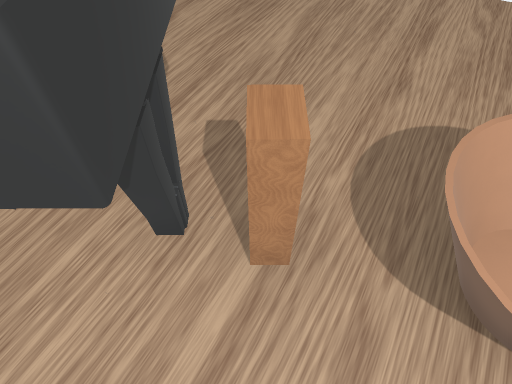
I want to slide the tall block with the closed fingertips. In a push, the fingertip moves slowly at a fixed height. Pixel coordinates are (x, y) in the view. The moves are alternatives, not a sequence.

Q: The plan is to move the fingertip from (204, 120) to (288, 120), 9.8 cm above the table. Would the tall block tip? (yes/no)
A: yes

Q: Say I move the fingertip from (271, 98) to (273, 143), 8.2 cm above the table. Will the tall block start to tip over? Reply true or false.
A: true
